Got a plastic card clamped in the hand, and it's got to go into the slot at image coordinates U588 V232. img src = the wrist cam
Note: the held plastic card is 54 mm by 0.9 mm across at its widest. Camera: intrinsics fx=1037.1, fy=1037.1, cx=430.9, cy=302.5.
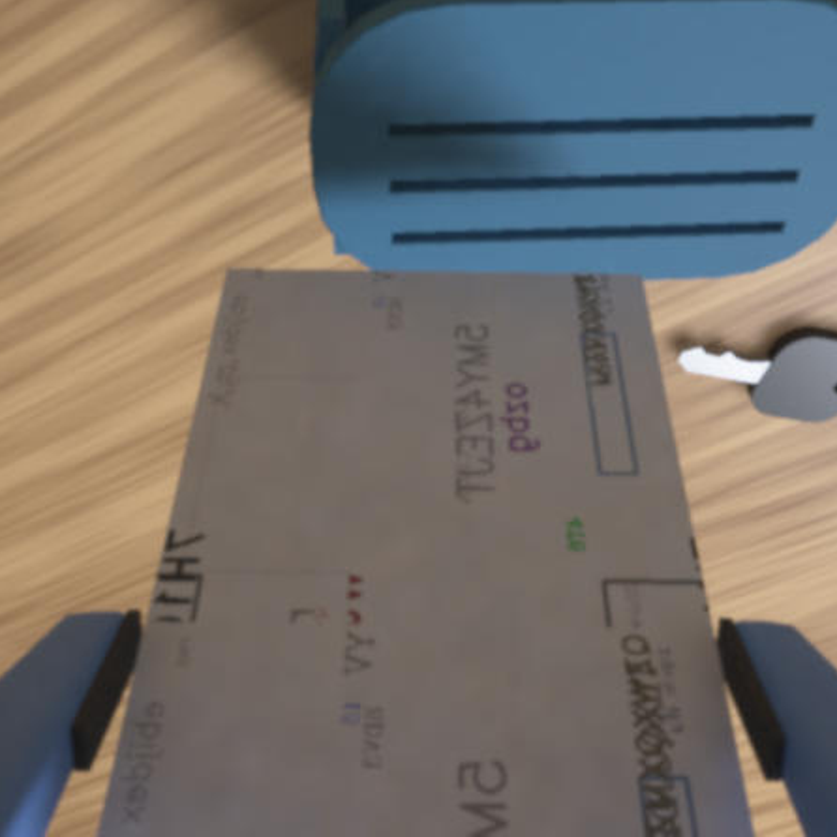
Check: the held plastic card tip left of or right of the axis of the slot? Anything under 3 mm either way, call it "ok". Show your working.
Tip at [434, 272], slot at [588, 232]
Gap along the axis ≈ 8.9 mm
Pushed straight in, it lands at [430, 232]
Its miss has a component of 155.6 px left
Scale that way ≈ 7.28 px/mm
Offset = 155.6 / 7.28 = 21.4 mm
Answer: Left

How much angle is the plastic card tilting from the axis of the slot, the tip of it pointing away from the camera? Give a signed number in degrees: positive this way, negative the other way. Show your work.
If it were straight, the plastic card would be seen about 39° from end-on
It's seen about 42° from end-on
Its rear end leans 42 - 39 = 3° away from the camera, so its tip points towards the camera
Answer: -3

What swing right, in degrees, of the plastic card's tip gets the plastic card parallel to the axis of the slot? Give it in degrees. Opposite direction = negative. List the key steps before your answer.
Tip at [434, 272]
50 mm back along its center line: [429, 622]
If it were straight, that would be at [466, 603]
The difference has a component of 42.2 px left
At about 10.48 px/mm, that's 42.2 / 10.48 = 4.0 mm
Its rear end leans asin(4.0 / 50) = 5° that way, so its tip points right
Answer: -5

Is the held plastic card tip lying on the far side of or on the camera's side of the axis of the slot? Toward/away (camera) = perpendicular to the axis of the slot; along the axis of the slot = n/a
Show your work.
Tip at [434, 272], slot at [588, 232]
Gap along the axis ≈ 8.9 mm
Pushed straight in, it lands at [430, 232]
Its miss has a component of 31.5 px towards the camera
Scale that way ≈ 5.8 px/mm
Offset = 31.5 / 5.8 = 5.4 mm
Answer: Camera's side

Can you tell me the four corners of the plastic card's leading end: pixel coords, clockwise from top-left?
[237, 267], [631, 272], [630, 277], [238, 272]

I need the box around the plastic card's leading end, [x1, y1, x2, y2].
[237, 267, 631, 277]

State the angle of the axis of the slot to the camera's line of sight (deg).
38

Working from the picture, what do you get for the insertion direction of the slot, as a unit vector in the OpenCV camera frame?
[-0.06, -0.64, 0.76]

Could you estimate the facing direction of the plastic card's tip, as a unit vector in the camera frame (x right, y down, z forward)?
[0.01, -0.69, 0.72]
